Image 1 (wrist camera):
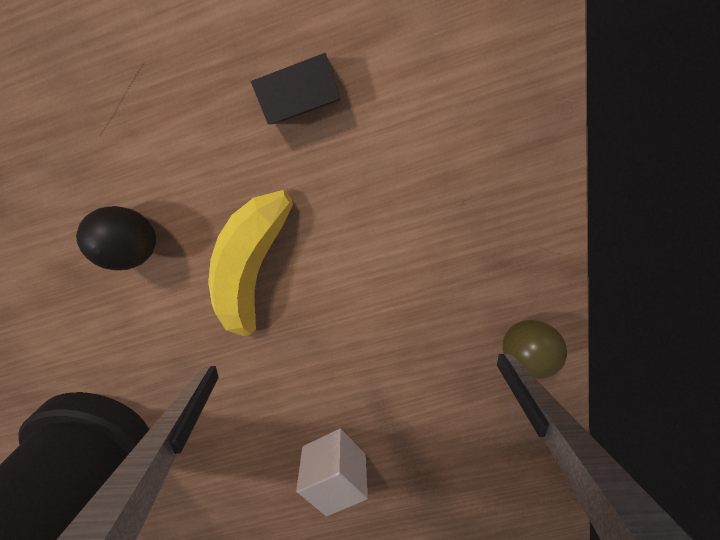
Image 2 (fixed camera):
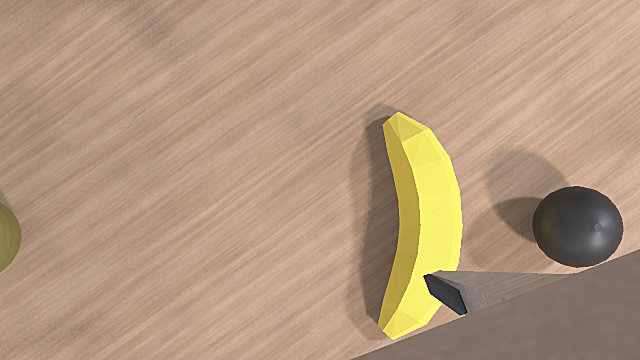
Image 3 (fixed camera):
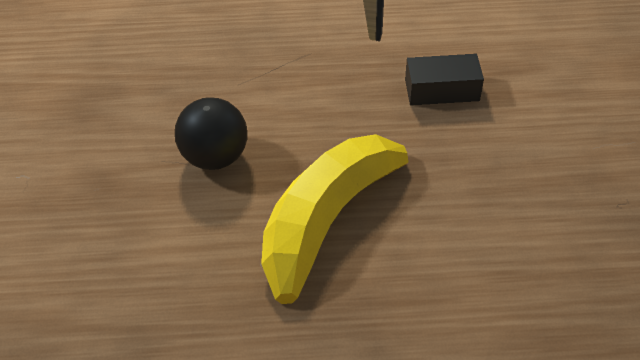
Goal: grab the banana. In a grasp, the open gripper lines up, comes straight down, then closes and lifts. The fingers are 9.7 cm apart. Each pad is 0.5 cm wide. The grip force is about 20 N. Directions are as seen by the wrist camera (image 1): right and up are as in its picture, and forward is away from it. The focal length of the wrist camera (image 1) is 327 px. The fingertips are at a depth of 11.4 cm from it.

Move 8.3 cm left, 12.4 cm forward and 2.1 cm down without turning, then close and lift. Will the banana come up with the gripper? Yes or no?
No
